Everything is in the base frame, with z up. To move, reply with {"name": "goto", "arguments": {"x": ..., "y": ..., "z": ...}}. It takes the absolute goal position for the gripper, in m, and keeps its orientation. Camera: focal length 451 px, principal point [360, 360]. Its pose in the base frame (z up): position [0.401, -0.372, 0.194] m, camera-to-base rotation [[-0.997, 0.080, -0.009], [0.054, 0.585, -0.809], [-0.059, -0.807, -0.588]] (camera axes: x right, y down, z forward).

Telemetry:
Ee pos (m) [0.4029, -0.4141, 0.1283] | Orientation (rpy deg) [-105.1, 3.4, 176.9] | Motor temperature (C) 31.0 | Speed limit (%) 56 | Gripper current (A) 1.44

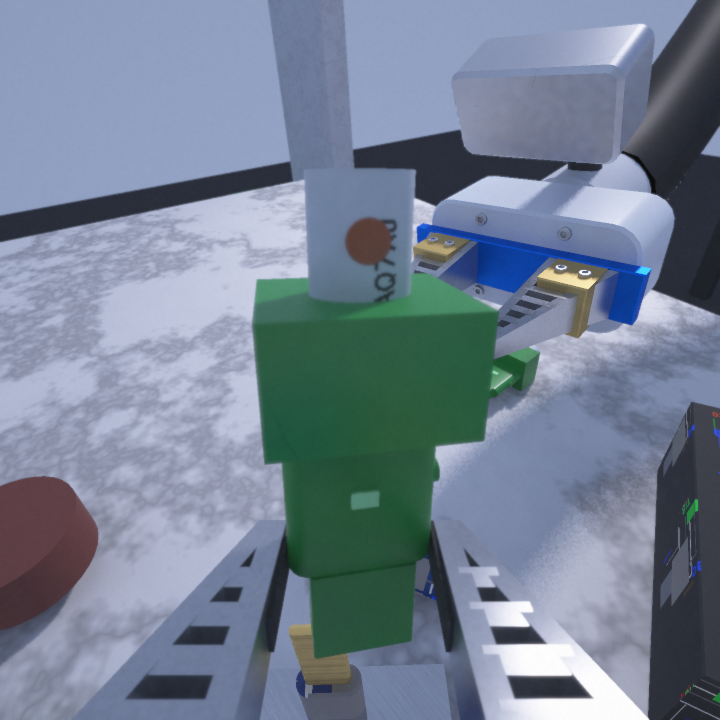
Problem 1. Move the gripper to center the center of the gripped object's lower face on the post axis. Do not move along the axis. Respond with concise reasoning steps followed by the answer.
Now at [0.4029, -0.4141, 0.1283]
Move by [0.0087, -0.0045, 0.0000]
x: 0.4029 + 0.0087 = 0.4116
y: -0.4141 - 0.0045 = -0.4186
z: 0.1283 + 0.0000 = 0.1283
Final answer: {"name": "goto", "arguments": {"x": 0.4116, "y": -0.4186, "z": 0.1283}}
